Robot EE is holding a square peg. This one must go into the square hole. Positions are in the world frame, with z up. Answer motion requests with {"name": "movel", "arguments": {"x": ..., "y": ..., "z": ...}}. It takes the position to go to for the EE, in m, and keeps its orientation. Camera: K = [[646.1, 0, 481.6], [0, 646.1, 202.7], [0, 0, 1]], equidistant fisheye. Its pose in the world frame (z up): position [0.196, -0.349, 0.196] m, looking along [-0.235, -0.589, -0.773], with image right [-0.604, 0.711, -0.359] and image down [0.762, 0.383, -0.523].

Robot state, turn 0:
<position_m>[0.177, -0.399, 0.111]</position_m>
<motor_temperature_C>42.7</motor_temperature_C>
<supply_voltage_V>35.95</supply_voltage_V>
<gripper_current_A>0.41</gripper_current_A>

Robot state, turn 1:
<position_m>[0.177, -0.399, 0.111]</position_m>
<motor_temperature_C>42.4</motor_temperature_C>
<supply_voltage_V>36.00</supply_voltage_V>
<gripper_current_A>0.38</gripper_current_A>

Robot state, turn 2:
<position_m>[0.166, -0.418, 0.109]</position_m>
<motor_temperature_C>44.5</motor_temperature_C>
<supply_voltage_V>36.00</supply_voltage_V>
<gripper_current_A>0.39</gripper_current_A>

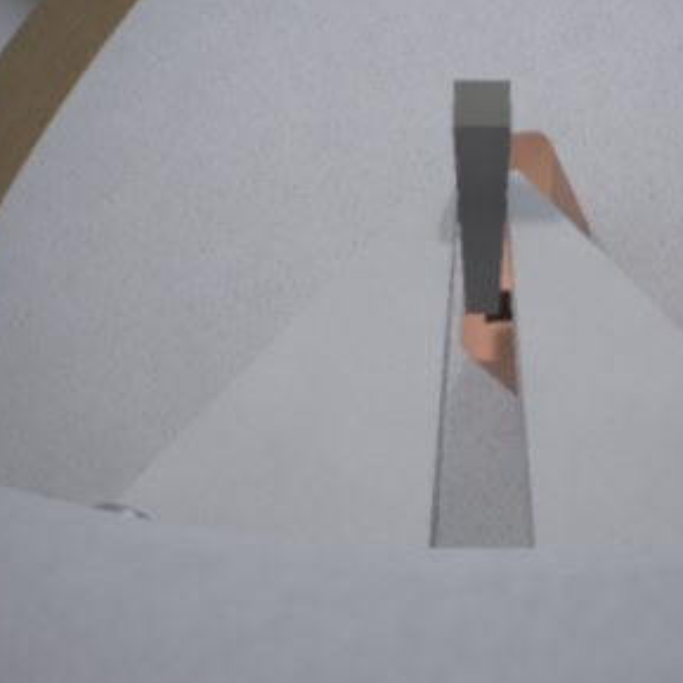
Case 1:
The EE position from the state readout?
[0.166, -0.418, 0.109]

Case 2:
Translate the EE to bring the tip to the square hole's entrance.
{"name": "movel", "arguments": {"x": 0.163, "y": -0.421, "z": 0.094}}

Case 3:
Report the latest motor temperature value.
44.5 C
